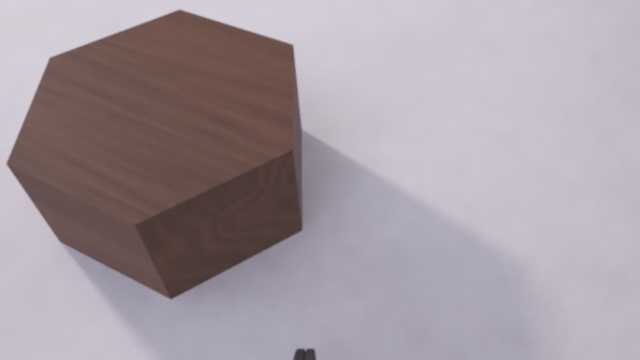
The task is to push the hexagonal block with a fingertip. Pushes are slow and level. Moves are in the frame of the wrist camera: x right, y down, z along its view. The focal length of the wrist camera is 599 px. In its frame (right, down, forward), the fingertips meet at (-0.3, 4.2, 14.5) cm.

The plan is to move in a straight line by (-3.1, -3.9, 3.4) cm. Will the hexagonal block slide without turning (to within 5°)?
Yes.
